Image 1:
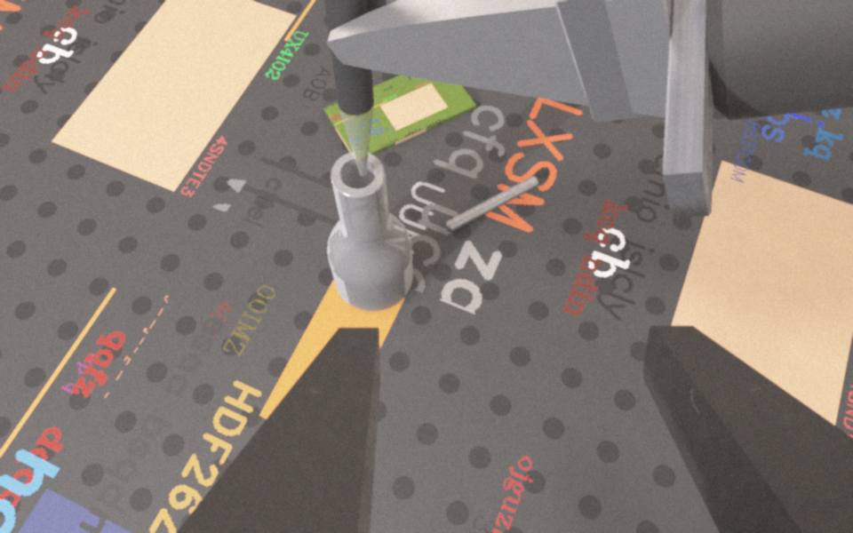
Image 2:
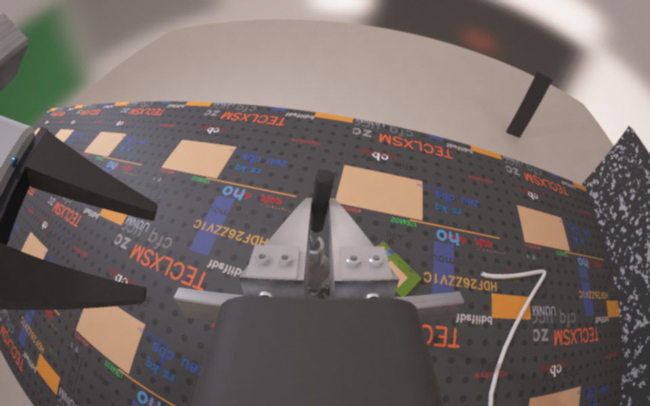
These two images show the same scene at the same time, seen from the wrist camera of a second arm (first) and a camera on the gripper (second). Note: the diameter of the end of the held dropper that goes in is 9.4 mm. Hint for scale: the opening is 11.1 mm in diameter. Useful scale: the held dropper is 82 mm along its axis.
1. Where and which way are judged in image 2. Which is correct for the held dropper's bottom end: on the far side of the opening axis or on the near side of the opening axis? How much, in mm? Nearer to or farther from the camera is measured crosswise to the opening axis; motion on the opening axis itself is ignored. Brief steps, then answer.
Image 2: bottom at [313, 246], opening at [313, 244]
Image 1: bottom at [363, 174], opening at [357, 173]
Let g be the gap along the axis, d the offset away from image 2's camera, and s the offset to the right in image 2
s ≈ -0.3 mm
In image 2 it looks -1.4 mm out along the axis: 0.44 g + 0.9 d = -1.4
In image 1 it looks 1.6 mm across the axis (right is positive): -0.95 d + 0.3 s = 1.6
Solving: g = 0.5 mm, d = -1.8 mm
Answer: 1.8 mm to the near side
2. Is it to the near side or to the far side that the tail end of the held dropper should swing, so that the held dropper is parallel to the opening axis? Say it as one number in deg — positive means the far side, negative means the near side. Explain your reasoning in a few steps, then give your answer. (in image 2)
If it were straight, the held dropper would be seen about 26° from end-on
It's seen about 26° from end-on
Its tail end leans 26 - 26 = 0°
Answer: 0
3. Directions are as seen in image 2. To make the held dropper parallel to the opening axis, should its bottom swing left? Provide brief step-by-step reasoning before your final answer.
Bottom at [313, 246]
50 mm back along its center line: [319, 210]
If it were straight, that would be at [311, 210]
The difference has a component of 7.4 px right
At about 1.65 px/mm, that's 7.4 / 1.65 = 4.5 mm
Its tail end leans asin(4.5 / 50) = 5° that way, so its bottom points left
Answer: no
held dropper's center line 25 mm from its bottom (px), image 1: [357, 117]
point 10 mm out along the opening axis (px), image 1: [354, 154]
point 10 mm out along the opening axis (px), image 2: [313, 238]
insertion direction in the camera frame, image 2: [-0.02, 0.58, 0.82]
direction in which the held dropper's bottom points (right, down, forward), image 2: [-0.11, 0.58, 0.81]
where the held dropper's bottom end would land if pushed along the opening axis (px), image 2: [313, 246]
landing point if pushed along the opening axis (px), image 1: [363, 174]
